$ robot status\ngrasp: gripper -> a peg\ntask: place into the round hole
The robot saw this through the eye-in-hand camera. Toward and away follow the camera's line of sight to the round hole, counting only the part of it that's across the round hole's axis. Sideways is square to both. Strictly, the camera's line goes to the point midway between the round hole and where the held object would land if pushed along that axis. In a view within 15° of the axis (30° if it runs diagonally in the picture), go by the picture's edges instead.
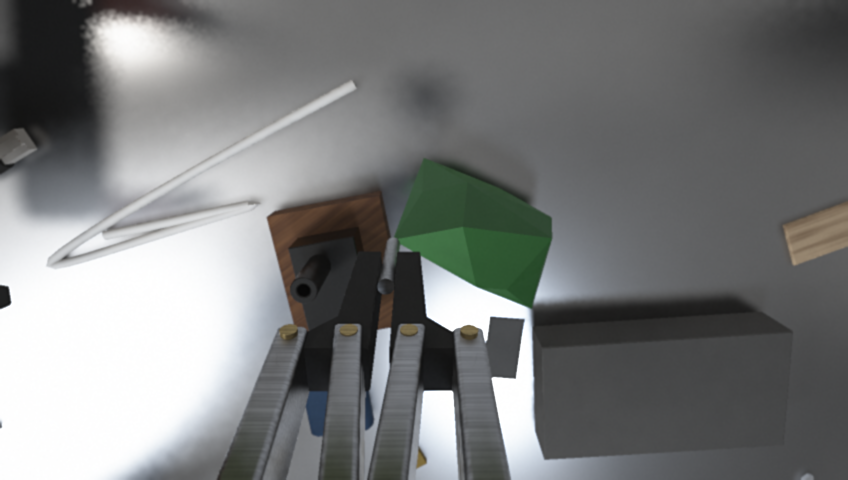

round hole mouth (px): x=303, y=290
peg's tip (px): x=393, y=244
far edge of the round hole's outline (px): x=300, y=296
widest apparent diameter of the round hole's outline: 14 px
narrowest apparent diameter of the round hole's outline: 13 px
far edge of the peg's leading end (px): x=390, y=250
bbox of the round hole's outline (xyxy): [296, 284, 310, 297]
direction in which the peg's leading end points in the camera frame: [0.00, -0.27, 0.96]
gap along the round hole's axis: 13.9 mm
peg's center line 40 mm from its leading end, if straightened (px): x=386, y=276
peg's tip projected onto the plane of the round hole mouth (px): x=395, y=235
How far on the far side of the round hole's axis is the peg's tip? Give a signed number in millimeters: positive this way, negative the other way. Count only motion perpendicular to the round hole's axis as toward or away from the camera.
-36.5
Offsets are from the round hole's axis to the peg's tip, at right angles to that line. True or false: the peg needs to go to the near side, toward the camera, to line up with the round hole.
False
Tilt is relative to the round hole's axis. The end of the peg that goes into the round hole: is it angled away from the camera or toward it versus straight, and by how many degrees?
Toward the camera, 2°
